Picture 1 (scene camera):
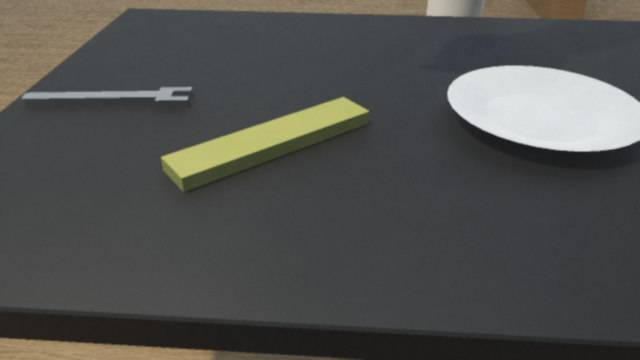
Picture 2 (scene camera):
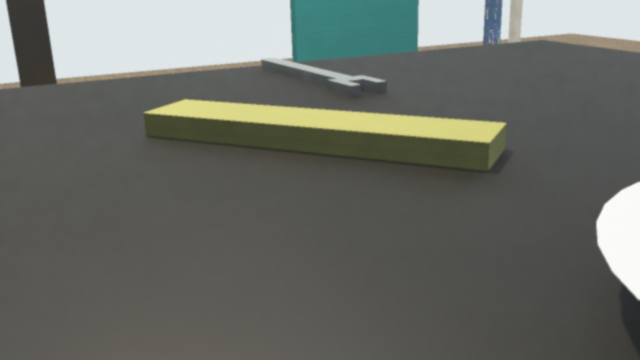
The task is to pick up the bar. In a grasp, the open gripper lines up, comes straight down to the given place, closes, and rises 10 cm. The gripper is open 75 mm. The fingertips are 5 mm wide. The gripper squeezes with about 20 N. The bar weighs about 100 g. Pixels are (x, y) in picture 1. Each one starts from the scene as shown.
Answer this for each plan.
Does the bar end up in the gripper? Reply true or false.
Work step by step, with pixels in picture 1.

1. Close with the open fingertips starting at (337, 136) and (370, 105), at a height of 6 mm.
Way in: clear.
The fingers overlap it by 7 mm from their tips.
They meet a corner or a slope.
That's too steep for friction to hold.
Answer: false

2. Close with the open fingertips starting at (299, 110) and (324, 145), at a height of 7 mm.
Way in: clear.
The fingers overlap it by 7 mm from their tips.
Width at the pads: 42 mm
Once gripped, the pads press on it about 15° from head-on.
Weight: about 100 g
Center of mass: (273, 138), 43 mm horizontally from the middle of where it's gripped
The pads can hold that.
Answer: true

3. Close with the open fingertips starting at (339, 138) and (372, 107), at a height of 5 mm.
Way in: clear.
The fingers overlap it by 9 mm from their tips.
They meet a corner or a slope.
That's too steep for friction to hold.
Answer: false
